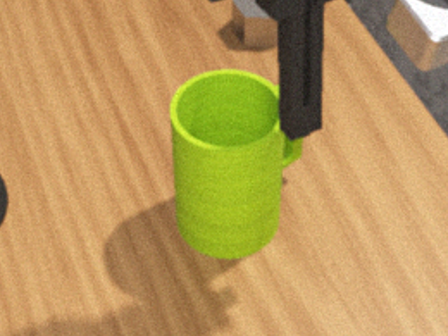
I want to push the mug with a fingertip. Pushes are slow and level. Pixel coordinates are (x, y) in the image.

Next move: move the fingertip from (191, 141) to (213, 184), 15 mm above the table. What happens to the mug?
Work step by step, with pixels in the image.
In the image, it goes mostly down.
The center of mass is at (235, 167). Projected to the push's height, it's at (234, 197).
The push's line passes left of the center of mass.
Pushing down, left of the center of mass, turns it counterclockwise.
Answer: It slides, and turns counterclockwise by about 10° (seen from above).
